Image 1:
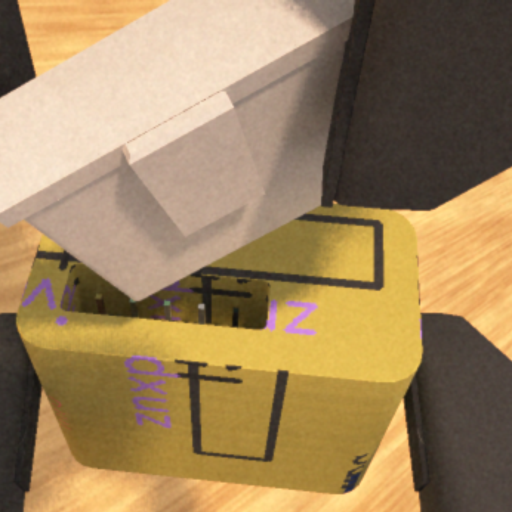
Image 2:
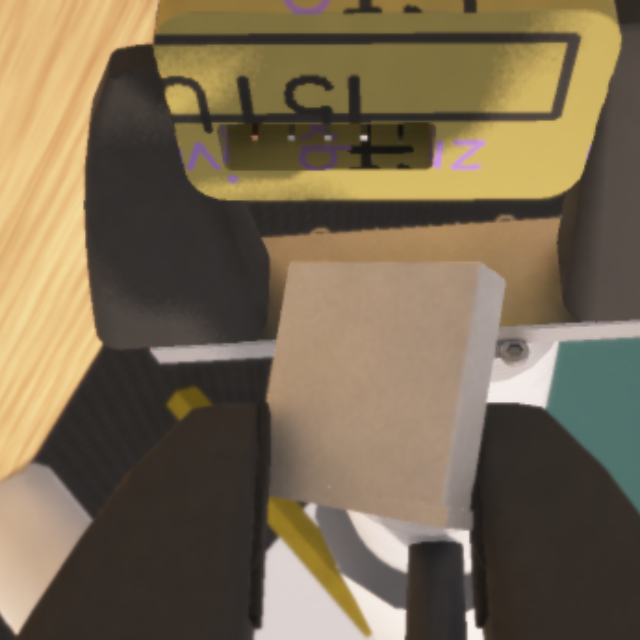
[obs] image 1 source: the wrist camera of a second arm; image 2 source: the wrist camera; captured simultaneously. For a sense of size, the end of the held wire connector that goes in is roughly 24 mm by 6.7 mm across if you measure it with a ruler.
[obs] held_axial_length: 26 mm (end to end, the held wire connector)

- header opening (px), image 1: (166, 295)
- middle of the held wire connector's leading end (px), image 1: (228, 218)
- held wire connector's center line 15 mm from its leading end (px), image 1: (191, 151)
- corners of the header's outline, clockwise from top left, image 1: (71, 262), (270, 281), (266, 330), (58, 310)
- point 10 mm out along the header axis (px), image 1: (161, 240)
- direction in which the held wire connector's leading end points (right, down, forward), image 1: [0.20, 0.16, 0.97]
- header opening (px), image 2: (327, 147)
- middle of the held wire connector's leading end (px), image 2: (393, 269)
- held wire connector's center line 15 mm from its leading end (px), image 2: (371, 406)
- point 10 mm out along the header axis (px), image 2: (326, 216)
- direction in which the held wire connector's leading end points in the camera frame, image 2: [0.16, -0.99, 0.04]
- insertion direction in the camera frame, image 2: [0.00, -0.90, 0.44]
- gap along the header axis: 0.016 m
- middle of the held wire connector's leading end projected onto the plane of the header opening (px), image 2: (391, 157)
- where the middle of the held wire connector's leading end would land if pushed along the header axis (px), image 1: (226, 312)
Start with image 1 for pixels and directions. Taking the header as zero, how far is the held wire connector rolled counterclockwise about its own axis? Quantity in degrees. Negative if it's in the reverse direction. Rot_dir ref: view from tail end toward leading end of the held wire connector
+30
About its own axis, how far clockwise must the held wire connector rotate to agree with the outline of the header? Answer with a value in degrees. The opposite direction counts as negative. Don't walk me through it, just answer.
+30
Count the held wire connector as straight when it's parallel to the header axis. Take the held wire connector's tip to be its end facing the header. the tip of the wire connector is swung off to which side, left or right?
right
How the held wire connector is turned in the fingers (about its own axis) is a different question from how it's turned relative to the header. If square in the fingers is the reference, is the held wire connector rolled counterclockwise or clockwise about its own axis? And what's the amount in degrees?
32° counterclockwise
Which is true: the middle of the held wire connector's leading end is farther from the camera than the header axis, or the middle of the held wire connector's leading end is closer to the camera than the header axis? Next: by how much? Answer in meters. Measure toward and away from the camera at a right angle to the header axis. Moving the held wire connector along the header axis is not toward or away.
0.003 m closer
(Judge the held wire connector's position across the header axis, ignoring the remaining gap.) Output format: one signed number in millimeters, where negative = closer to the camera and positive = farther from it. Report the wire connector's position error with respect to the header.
-3
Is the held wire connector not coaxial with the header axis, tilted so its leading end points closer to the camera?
no
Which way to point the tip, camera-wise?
Toward the camera.
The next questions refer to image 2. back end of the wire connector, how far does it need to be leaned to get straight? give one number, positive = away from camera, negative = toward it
-23°
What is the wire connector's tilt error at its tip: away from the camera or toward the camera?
The tip is off by 23° toward the camera.
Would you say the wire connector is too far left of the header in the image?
No
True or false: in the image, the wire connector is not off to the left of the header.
True
